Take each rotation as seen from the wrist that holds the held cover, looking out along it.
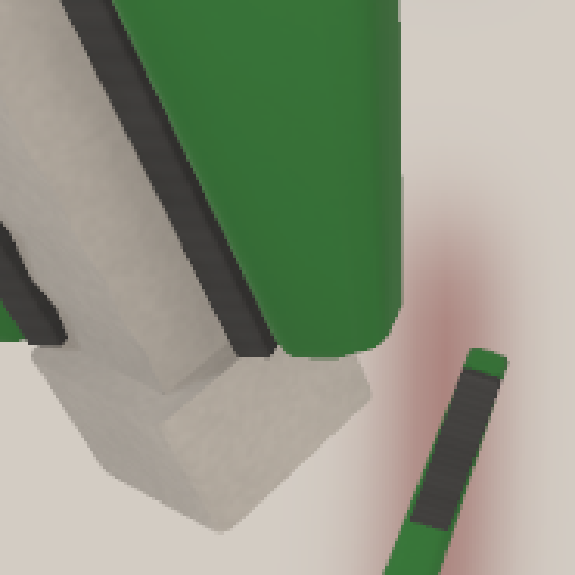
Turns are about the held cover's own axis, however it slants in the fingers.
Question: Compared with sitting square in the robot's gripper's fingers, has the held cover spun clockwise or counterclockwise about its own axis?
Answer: clockwise
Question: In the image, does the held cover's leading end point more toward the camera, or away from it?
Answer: away
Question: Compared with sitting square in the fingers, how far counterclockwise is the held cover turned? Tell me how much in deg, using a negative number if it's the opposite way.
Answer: -25
